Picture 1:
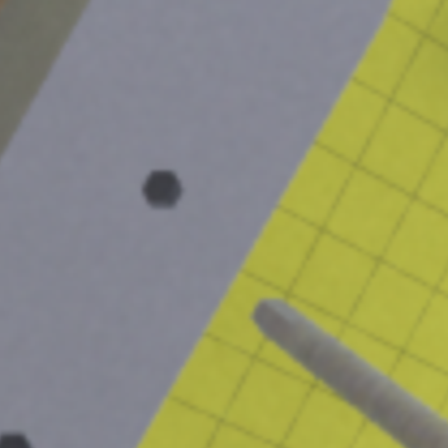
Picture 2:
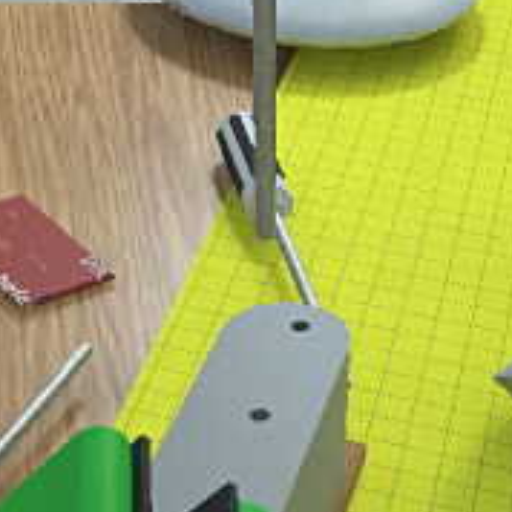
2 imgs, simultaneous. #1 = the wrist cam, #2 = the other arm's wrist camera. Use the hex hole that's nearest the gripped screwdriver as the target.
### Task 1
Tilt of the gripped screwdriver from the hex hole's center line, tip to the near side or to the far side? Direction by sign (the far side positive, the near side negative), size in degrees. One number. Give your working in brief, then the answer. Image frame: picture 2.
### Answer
If it were straight, the gripped screwdriver would be seen about 60° from end-on
It's seen about 60° from end-on
Its back end leans 60 - 60 = 0°
Answer: 0

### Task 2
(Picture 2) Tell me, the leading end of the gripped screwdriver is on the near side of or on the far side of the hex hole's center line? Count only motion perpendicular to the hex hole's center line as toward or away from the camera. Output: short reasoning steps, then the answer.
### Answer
Picture 2: tip at [265, 236], hex hole at [259, 415]
Picture 1: tip at [269, 314], hex hole at [162, 189]
Let g be the gap along the axis, d the offset away from picture 2's camera, and s the offset to the right in picture 2
s ≈ 1.3 mm
In picture 2 it looks 27.8 mm out along the axis: 0.8 g + 0.6 d = 27.8
In picture 1 it looks 3.5 mm across the axis (down is positive): -0.94 d - 0.35 s = 3.5
Solving: g = 37.9 mm, d = -4.2 mm
Answer: near side

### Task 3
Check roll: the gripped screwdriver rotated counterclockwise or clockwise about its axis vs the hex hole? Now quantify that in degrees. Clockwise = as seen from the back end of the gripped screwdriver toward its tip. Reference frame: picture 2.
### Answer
Hard to tell from this view: somewhere between 21 deg clockwise and 8 deg counterclockwise. A closer look or another angle would help.

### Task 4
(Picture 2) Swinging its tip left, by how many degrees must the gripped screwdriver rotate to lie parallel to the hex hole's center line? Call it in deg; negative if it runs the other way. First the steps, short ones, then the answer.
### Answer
Tip at [265, 236]
30 mm back along its center line: [264, 49]
If it were straight, that would be at [264, 48]
The difference has a component of 0.1 px left
At about 7.06 px/mm, that's 0.1 / 7.06 = 0.0 mm
Its back end leans asin(0.0 / 30) = 0° that way
Answer: 0

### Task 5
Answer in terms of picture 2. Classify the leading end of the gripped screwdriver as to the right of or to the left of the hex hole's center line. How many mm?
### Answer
right, 1.3 mm

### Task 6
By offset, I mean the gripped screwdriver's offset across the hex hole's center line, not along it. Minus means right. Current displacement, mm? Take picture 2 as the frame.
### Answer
-1.3 mm

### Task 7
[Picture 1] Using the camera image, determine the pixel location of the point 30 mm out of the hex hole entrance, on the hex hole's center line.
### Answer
[243, 246]

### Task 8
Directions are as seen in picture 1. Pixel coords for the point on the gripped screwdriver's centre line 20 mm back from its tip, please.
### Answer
[338, 368]

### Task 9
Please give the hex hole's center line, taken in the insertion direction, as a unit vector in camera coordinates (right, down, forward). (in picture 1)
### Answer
[-0.39, -0.33, 0.86]

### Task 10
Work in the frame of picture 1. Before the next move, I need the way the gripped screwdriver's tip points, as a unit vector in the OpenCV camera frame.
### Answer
[-0.39, -0.33, 0.86]

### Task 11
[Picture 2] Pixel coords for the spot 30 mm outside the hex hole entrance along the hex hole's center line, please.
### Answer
[258, 267]

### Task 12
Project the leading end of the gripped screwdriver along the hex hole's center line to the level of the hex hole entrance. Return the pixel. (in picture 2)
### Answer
[267, 429]

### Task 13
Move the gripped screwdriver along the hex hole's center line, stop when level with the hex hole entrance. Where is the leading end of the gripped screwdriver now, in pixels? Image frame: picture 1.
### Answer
[164, 235]

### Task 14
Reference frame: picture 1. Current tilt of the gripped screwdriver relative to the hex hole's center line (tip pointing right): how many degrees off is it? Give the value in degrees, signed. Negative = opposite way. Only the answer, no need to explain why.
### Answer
0
